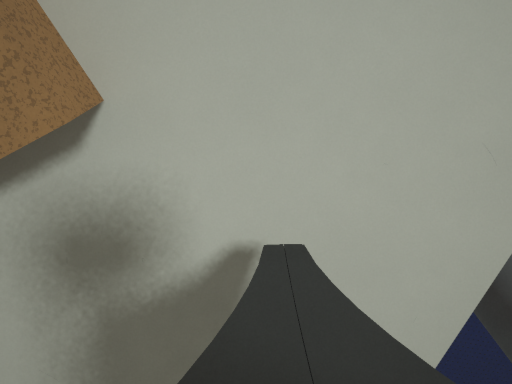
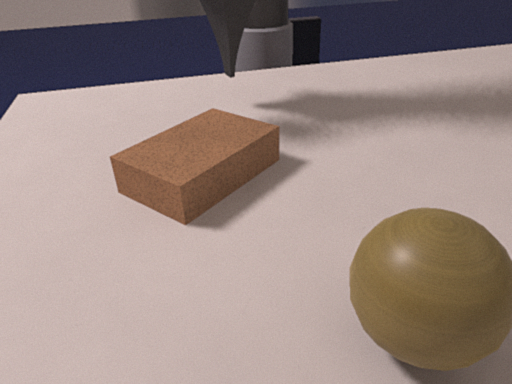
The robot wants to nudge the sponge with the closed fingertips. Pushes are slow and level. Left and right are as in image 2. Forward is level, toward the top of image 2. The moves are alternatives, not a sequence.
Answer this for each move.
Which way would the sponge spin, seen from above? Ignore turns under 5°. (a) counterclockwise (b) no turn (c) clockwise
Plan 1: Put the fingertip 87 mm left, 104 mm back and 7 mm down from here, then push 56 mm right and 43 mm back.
a
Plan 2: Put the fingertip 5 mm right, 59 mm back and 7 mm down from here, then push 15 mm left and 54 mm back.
b
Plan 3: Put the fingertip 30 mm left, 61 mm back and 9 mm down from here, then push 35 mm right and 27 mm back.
c
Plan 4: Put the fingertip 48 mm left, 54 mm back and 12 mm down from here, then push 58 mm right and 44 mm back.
c
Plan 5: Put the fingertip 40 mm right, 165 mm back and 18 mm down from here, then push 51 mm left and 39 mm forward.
b
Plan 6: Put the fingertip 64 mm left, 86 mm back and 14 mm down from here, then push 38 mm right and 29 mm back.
b
